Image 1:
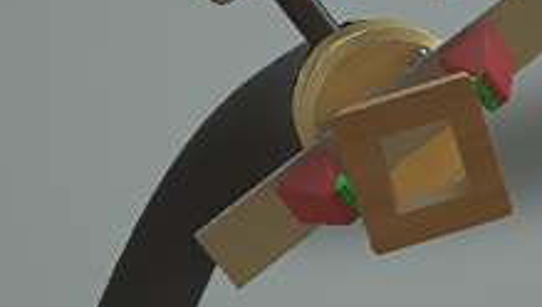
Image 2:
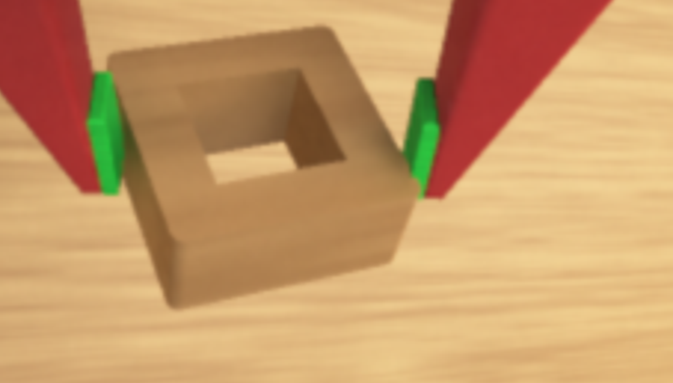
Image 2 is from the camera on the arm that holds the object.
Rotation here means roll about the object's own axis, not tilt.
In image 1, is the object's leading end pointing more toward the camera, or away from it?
toward

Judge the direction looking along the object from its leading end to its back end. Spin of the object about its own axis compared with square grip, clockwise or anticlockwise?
clockwise

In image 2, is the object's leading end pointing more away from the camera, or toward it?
away

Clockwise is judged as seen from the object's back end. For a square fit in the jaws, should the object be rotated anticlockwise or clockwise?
clockwise

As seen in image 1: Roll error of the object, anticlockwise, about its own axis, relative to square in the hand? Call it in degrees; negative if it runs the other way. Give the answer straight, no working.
-20
